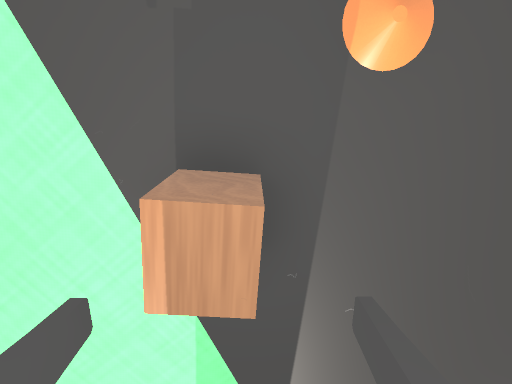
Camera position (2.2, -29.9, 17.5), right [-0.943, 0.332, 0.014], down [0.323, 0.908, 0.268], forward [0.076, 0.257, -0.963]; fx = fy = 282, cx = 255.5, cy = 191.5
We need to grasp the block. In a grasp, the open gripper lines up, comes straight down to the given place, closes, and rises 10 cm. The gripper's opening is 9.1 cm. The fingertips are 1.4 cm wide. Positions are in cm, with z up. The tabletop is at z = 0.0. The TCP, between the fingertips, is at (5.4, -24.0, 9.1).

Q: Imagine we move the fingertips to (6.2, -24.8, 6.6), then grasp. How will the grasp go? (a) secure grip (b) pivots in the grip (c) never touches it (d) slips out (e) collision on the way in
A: c
